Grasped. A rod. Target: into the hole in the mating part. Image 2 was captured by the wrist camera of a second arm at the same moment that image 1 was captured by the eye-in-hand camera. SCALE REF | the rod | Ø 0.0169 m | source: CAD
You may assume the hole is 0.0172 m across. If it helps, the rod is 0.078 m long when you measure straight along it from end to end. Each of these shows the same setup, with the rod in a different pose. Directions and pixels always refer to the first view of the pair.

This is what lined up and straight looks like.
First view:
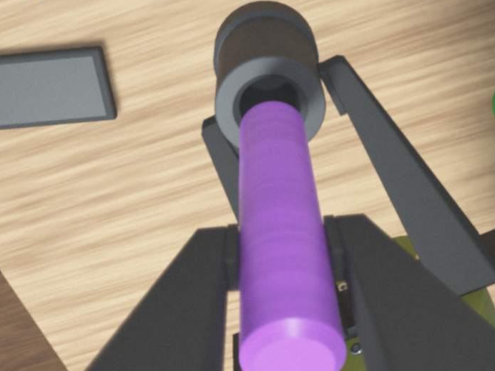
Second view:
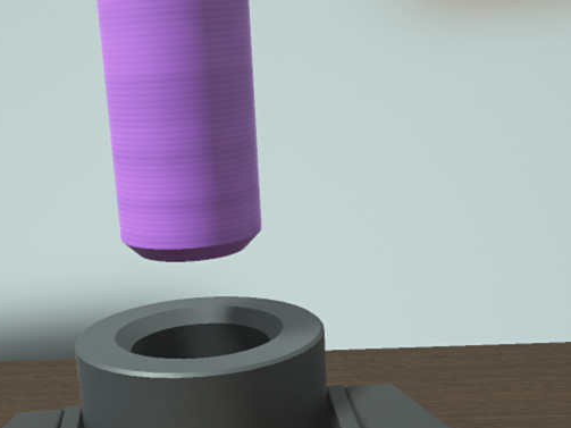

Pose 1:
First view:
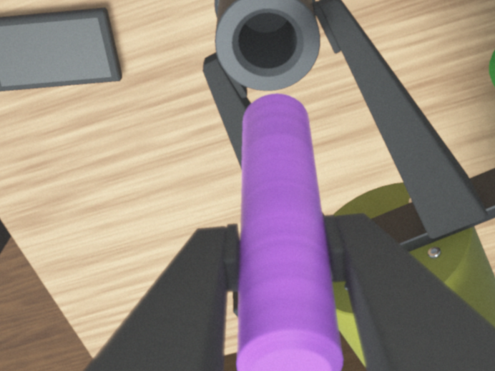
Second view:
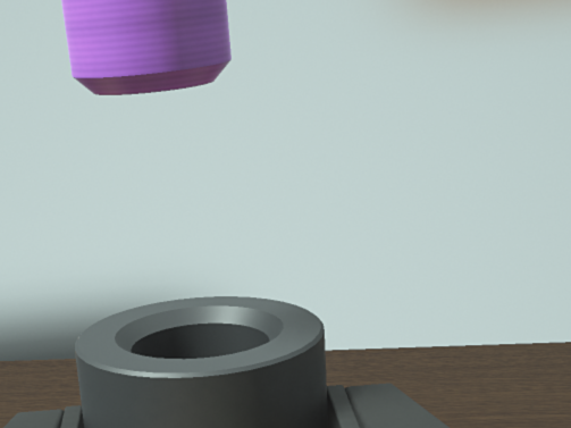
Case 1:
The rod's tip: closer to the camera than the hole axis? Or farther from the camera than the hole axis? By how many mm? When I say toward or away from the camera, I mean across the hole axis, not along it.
8.2 mm farther
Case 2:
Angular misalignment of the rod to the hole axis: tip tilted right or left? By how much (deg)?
1° right
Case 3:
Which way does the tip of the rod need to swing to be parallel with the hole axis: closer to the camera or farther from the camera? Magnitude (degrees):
2° farther
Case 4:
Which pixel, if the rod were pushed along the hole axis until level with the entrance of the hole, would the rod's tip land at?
(271, 69)

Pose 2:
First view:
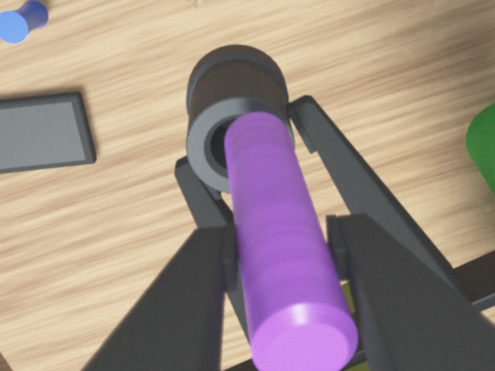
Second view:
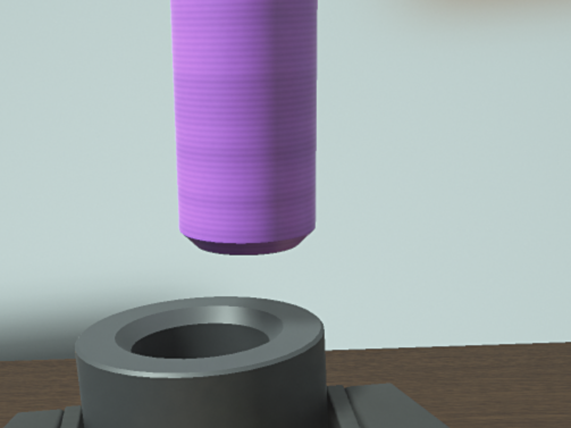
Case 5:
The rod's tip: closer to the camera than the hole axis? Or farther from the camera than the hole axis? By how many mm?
7.1 mm closer
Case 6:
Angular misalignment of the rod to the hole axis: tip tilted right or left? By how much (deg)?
3° left
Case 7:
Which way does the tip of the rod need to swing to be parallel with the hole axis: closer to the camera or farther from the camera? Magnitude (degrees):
0°
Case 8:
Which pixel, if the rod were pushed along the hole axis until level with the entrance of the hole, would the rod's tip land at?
(254, 124)

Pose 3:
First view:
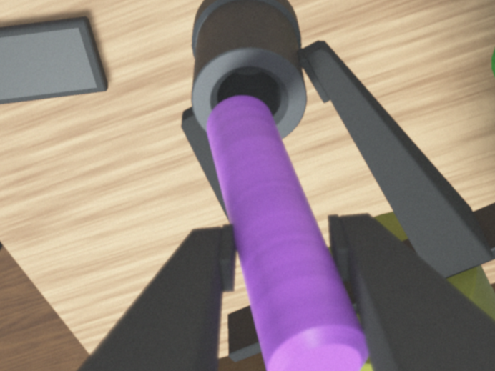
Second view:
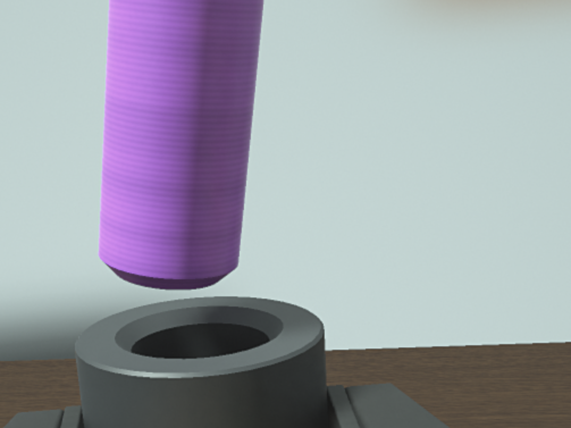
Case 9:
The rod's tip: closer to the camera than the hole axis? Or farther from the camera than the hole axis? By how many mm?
1.3 mm farther
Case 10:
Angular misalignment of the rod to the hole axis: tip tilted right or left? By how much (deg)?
9° left
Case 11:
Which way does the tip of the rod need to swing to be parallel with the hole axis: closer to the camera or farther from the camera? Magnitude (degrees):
1° closer
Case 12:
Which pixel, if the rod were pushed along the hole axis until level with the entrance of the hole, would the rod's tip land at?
(238, 106)

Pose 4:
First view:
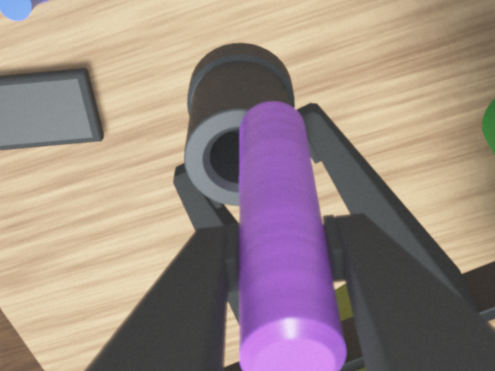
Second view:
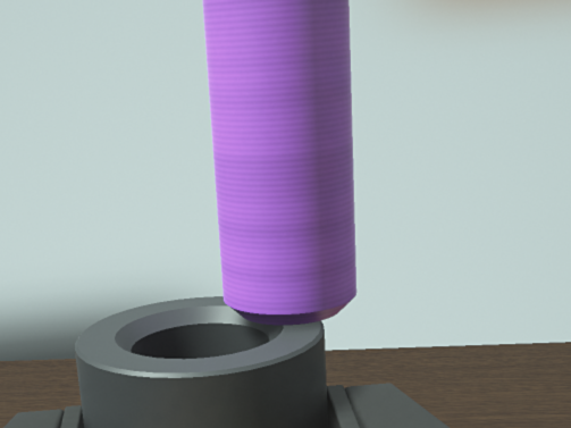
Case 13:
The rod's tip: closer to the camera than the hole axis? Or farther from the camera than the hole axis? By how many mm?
9.8 mm closer
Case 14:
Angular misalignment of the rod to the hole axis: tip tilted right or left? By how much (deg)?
0°
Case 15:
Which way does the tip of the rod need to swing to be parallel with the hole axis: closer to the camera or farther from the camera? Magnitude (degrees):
0°
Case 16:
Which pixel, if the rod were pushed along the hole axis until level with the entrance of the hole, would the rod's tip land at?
(272, 127)

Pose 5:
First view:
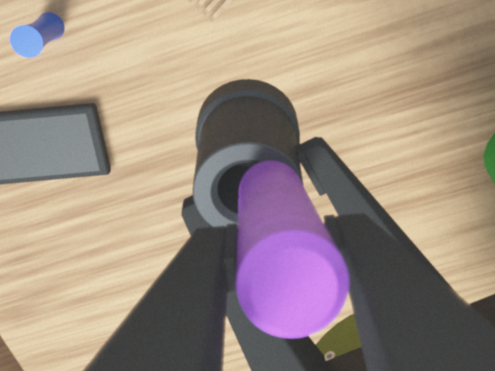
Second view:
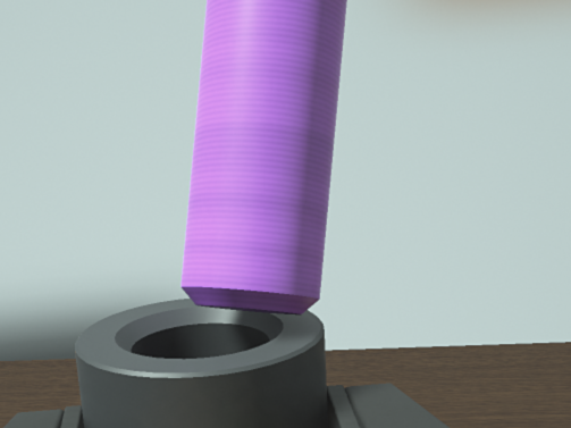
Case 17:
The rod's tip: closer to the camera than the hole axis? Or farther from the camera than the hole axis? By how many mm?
1.9 mm closer
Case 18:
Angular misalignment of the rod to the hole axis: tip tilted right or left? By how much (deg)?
1° left
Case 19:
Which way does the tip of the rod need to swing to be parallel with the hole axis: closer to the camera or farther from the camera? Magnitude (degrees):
20° closer
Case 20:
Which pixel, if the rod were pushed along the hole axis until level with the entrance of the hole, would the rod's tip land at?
(269, 186)
